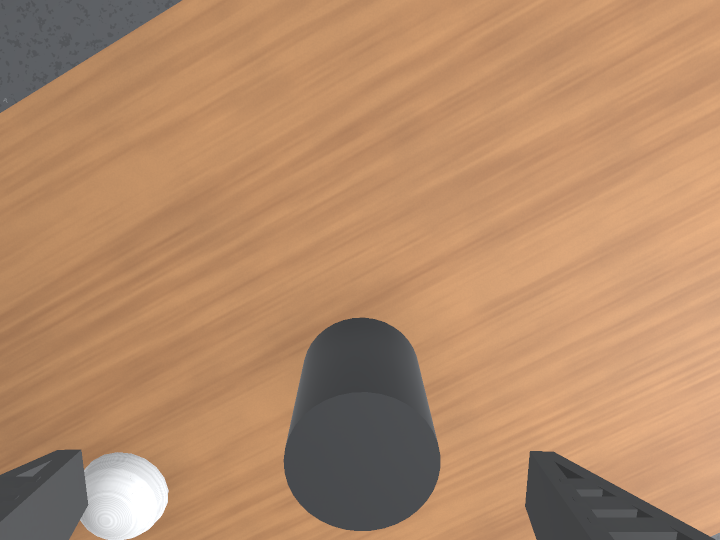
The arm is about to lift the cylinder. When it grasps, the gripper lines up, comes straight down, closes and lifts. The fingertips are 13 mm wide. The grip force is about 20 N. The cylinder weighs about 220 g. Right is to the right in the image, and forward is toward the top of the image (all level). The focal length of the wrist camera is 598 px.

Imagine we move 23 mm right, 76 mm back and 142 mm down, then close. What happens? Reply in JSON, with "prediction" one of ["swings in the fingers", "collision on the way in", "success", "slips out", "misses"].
{"prediction": "success"}

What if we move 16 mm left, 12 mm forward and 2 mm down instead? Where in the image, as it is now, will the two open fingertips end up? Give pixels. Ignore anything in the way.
(0, 420) and (448, 421)
